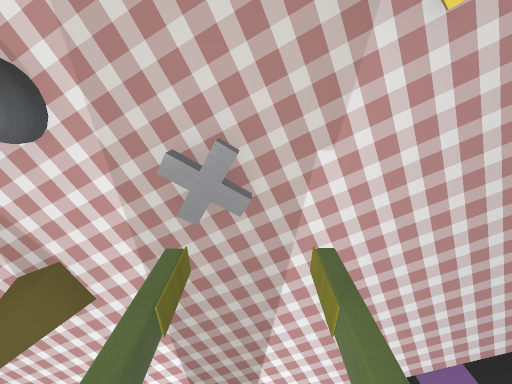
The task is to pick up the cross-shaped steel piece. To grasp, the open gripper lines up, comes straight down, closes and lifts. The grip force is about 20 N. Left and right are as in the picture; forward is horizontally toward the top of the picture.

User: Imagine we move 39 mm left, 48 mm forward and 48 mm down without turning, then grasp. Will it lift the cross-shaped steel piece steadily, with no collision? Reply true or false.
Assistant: true

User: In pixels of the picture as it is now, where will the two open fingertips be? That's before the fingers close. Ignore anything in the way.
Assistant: (149, 166) and (251, 166)
